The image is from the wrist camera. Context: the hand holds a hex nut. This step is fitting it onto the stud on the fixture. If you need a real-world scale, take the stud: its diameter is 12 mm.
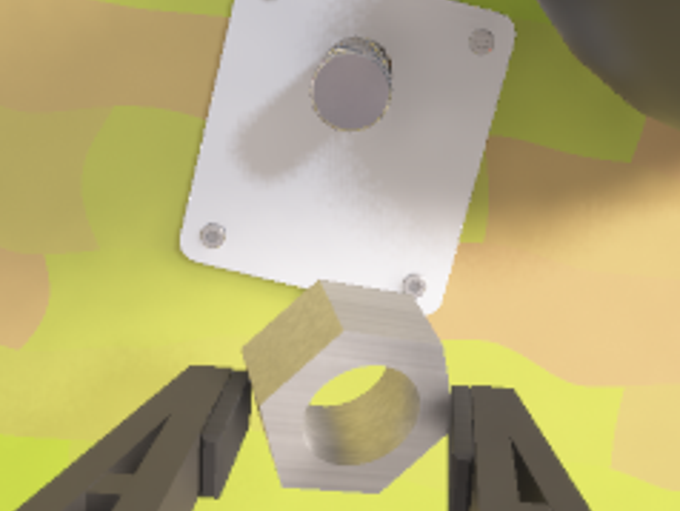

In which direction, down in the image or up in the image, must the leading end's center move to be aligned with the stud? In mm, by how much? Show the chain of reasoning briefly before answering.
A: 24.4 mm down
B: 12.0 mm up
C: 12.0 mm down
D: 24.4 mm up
Leading end at [336, 359], stud at [350, 92]
Gap along the axis ≈ 41.5 mm
Pushed straight on, it lands at [351, 256]
Its miss has a component of 164.2 px down in the image
Scale that way ≈ 6.74 px/mm
Offset = 164.2 / 6.74 = 24.4 mm
Answer: D
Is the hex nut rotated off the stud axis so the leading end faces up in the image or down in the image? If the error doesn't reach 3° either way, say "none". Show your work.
Leading end at [336, 359]
10 mm back along its center line: [361, 415]
If it were straight, that would be at [330, 395]
The difference has a component of 23.6 px down in the image
At about 9.22 px/mm, that's 23.6 / 9.22 = 2.6 mm
Its back end leans asin(2.6 / 10) = 15° that way, so its leading end points up in the image
Answer: up
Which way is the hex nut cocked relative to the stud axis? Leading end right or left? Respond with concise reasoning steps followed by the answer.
Leading end at [336, 359]
10 mm back along its center line: [361, 415]
If it were straight, that would be at [330, 395]
The difference has a component of 29.9 px right
At about 9.87 px/mm, that's 29.9 / 9.87 = 3.0 mm
Its back end leans asin(3.0 / 10) = 17° that way, so its leading end points left
Answer: left
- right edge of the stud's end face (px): [390, 92]
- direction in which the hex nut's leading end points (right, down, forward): [-0.34, -0.43, 0.84]
